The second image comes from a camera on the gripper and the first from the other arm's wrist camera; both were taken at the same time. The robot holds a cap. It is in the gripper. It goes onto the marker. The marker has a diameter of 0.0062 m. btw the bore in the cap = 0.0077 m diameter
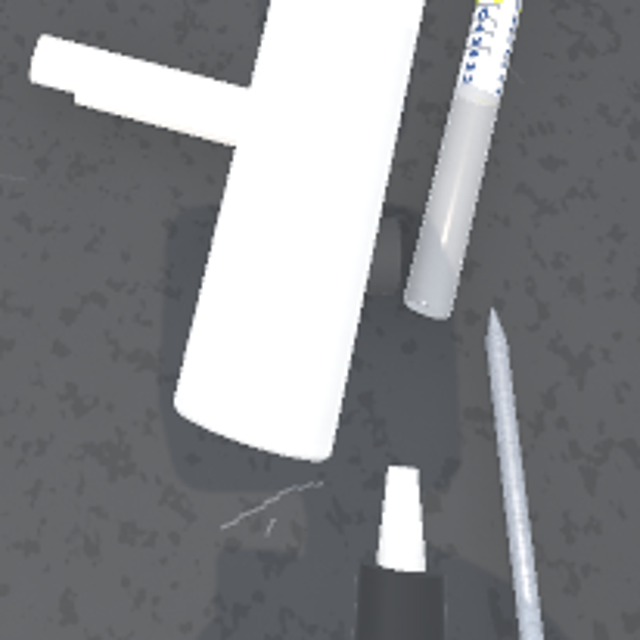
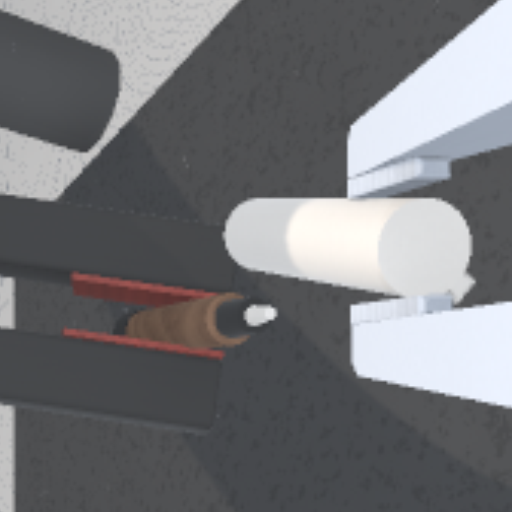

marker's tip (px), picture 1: [402, 467]
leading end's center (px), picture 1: [250, 432]
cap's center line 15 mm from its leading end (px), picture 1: [303, 193]
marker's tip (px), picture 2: [270, 313]
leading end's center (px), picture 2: [258, 234]
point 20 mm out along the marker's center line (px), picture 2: [335, 303]
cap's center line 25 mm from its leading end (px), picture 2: [321, 239]
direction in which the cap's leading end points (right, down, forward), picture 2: [-0.18, -0.19, 0.96]
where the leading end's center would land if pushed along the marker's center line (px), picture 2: [254, 235]
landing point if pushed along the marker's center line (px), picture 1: [248, 457]
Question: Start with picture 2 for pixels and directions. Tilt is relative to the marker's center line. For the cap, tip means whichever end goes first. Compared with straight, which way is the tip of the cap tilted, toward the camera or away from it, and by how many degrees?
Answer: Away from the camera, 8°
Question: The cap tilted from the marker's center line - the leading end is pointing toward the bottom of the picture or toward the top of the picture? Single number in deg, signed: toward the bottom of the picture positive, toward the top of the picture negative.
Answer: -7
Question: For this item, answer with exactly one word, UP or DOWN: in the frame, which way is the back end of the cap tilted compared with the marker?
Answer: DOWN
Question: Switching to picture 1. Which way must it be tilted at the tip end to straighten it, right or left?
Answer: right
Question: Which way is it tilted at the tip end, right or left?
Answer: left
